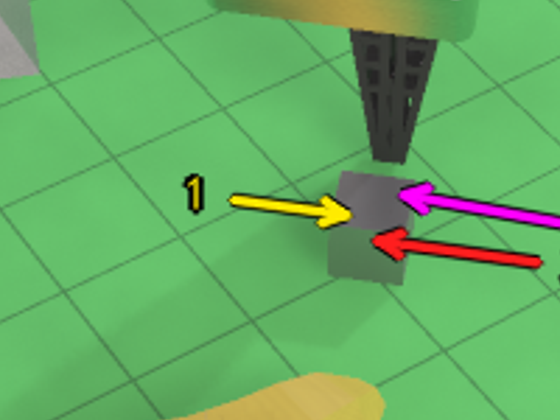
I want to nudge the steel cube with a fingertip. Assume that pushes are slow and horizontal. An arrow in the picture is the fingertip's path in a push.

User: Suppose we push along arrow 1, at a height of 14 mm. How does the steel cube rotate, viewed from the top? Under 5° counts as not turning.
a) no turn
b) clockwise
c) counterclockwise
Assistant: a
